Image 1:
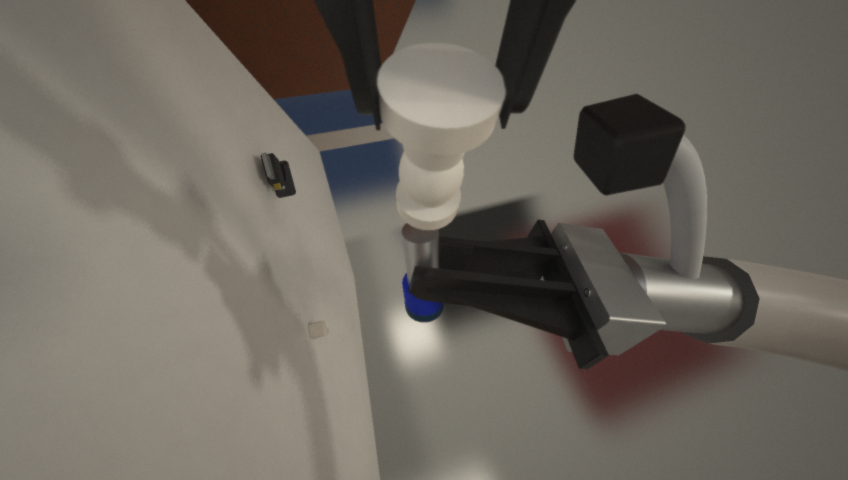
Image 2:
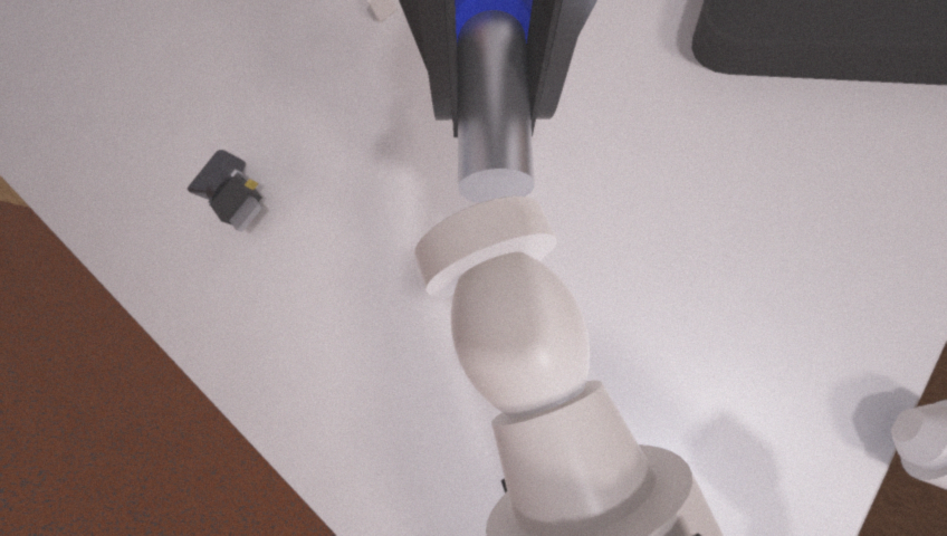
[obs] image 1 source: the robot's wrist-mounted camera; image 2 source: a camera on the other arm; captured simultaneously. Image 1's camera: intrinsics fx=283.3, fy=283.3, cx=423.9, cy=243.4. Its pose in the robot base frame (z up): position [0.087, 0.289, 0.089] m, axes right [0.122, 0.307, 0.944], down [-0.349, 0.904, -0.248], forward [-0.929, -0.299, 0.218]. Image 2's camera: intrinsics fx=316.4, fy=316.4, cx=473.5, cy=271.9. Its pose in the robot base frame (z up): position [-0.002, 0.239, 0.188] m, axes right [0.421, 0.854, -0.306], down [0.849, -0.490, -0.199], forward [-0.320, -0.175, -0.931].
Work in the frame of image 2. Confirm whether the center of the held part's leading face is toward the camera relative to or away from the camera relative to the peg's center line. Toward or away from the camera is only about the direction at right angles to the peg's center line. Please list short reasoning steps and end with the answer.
Image 2: leading end at [478, 235], peg at [496, 188]
Image 1: leading end at [427, 203], peg at [420, 230]
Let g be the gap along the axis, d the offset away from image 2's camera, and s the offset to the right in image 2
s ≈ -4.4 mm
In image 2 it looks 9.7 mm out along the axis: 0.9 g + 0.44 d + 0.01 s = 9.7
In image 1 it looks 4.3 mm across the axis (right is positive): -1.0 d + 0.03 s = 4.3
Solving: g = 13.0 mm, d = -4.4 mm
=> Toward

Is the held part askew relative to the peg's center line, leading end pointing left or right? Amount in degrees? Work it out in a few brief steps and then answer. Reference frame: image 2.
Leading end at [478, 235]
50 mm back along its center line: [576, 478]
If it were straight, that would be at [484, 487]
The difference has a component of 91.0 px right
At about 5.48 px/mm, that's 91.0 / 5.48 = 16.6 mm
Its tail end leans asin(16.6 / 50) = 19° that way, so its leading end points left
=> Left, 19°

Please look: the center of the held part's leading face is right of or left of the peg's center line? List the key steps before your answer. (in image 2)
Leading end at [478, 235], peg at [496, 188]
Gap along the axis ≈ 13.1 mm
Pushed straight on, it lands at [477, 180]
Its miss has a component of 18.6 px left
Scale that way ≈ 4.25 px/mm
Offset = 18.6 / 4.25 = 4.4 mm
=> Left

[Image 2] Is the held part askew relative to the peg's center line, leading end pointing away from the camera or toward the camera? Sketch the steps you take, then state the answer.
If it were straight, the held part would be seen about 72° from end-on
It's seen about 69° from end-on
Its tail end leans 72 - 69 = 3° toward the camera, so its leading end points away from the camera
=> Away
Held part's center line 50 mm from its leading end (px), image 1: [438, 115]
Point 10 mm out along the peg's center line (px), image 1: [419, 215]
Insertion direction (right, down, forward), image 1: [0.03, 0.70, 0.71]
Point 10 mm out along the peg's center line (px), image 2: [497, 227]
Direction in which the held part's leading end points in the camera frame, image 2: [-0.35, -0.90, 0.27]
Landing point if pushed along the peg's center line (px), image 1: [428, 224]
